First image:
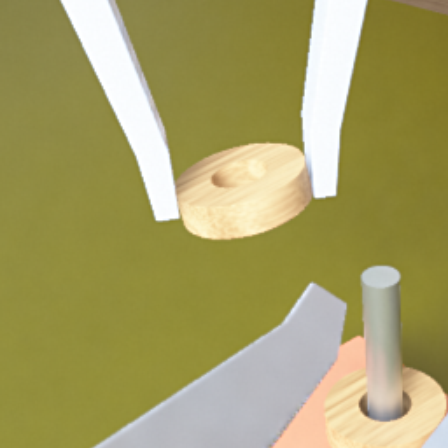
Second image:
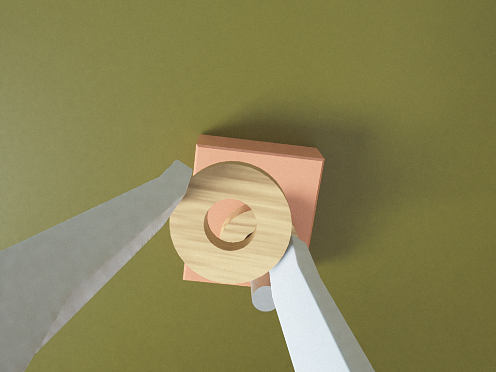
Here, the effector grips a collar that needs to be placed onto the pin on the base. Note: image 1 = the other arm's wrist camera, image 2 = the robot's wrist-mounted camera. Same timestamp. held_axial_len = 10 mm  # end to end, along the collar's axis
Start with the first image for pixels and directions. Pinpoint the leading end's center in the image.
[248, 205]
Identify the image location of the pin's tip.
[380, 276]
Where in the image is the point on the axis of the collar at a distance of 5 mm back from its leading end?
[243, 188]
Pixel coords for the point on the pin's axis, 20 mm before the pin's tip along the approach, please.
[378, 211]
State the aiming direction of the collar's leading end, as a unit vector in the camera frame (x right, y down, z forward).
[0.18, 0.82, 0.55]
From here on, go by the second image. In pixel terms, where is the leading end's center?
[232, 218]
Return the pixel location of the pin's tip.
[266, 298]
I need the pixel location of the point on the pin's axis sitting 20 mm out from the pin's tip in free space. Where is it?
[270, 331]
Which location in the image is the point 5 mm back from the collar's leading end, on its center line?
[231, 221]
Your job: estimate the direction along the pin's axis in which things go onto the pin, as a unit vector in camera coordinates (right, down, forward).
[-0.02, -0.30, 0.95]
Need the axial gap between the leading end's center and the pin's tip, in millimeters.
13.8 mm
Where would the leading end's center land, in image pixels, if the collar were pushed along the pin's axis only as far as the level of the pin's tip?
[232, 203]
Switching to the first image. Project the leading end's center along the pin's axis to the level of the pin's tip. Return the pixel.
[253, 248]
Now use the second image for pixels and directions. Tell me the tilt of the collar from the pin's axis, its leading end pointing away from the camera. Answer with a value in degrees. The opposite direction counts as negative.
9.1
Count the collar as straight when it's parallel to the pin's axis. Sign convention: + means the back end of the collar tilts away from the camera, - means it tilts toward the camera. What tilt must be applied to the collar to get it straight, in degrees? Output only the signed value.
+9.1
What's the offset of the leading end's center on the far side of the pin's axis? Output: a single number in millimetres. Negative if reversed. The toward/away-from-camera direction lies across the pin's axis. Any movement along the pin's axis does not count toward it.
-36.9
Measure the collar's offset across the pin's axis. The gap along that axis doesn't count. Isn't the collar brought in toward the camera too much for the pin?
Yes
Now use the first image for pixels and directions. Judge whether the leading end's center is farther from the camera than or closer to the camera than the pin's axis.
Farther
